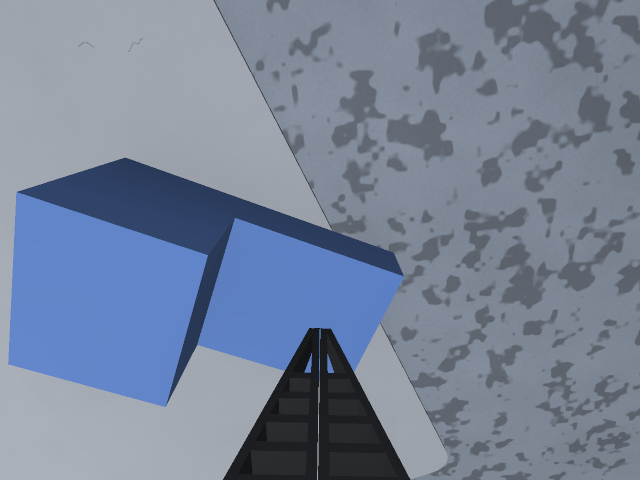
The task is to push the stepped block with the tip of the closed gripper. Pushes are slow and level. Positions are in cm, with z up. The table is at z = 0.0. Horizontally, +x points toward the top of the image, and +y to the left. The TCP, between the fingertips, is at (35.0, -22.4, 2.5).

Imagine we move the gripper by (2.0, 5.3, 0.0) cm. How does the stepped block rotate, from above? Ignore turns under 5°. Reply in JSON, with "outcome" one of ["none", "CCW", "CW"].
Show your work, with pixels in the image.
The push goes from (319, 335) to (135, 275).
In the image, it goes mostly left.
The center of mass is at (203, 281). Projected to the push's height, it's at (195, 294).
The push's line passes through the center of mass.
Pushing left, through the center of mass, slides it with almost no turn.
Answer: {"outcome": "none"}

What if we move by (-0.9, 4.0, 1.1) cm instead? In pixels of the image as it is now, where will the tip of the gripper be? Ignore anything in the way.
(180, 385)

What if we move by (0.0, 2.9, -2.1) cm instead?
(238, 299)

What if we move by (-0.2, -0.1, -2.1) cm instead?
(322, 302)

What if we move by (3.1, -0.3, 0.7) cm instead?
(331, 253)

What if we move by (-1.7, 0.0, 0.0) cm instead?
(319, 379)
